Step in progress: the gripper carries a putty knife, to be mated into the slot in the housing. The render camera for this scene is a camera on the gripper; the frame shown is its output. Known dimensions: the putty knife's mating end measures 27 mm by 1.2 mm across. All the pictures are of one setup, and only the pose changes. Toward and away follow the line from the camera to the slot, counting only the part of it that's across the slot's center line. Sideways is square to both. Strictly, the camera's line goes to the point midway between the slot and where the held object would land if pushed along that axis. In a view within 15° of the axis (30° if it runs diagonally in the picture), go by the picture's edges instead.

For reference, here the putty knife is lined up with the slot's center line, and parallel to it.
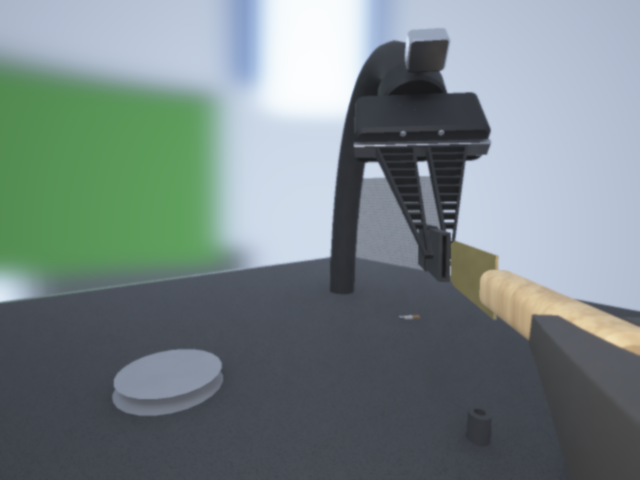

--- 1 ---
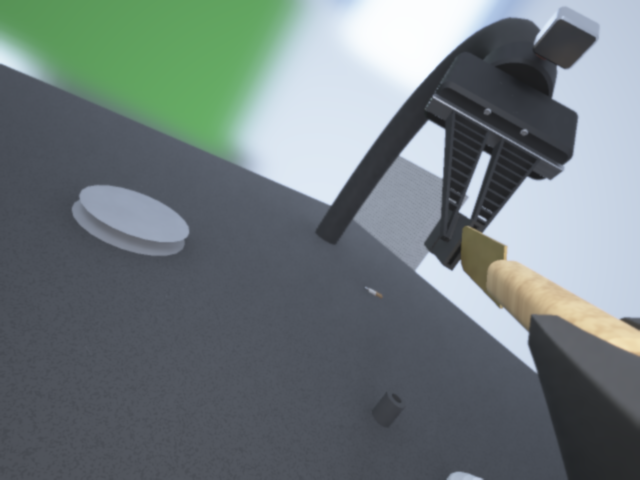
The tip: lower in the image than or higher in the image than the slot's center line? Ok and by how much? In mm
0.0 mm

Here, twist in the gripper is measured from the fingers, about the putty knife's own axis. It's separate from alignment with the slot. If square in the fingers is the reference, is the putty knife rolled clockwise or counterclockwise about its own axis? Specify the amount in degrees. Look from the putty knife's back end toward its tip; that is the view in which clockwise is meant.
0 deg

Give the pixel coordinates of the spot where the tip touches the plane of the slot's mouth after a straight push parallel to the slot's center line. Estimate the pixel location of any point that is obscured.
(461, 245)

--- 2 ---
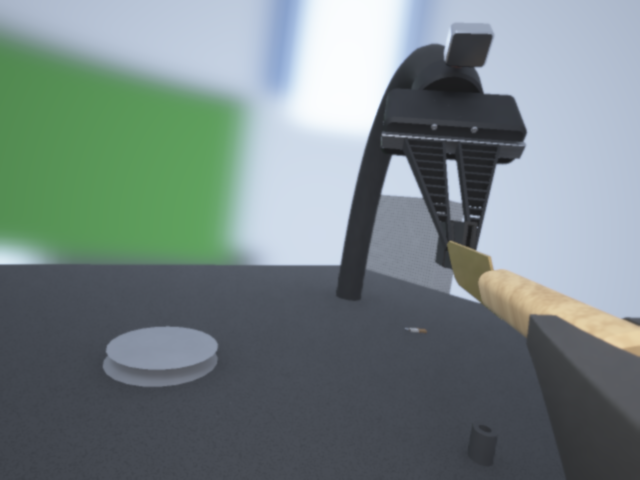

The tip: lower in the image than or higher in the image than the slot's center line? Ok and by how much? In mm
7.8 mm lower

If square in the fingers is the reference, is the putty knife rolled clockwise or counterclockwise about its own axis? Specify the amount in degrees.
13 deg counterclockwise

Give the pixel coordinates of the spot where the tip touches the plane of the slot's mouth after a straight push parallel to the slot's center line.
(450, 260)

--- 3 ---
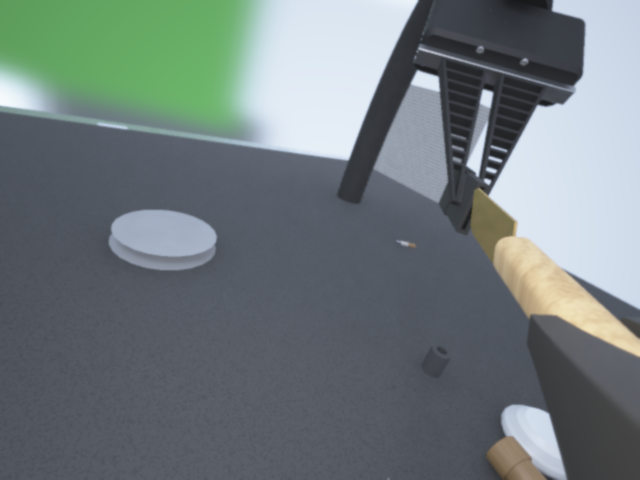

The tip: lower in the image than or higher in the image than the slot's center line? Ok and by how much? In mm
2.5 mm higher

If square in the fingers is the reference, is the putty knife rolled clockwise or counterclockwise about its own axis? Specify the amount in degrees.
1 deg counterclockwise

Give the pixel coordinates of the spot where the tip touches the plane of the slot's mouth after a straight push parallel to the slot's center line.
(470, 205)
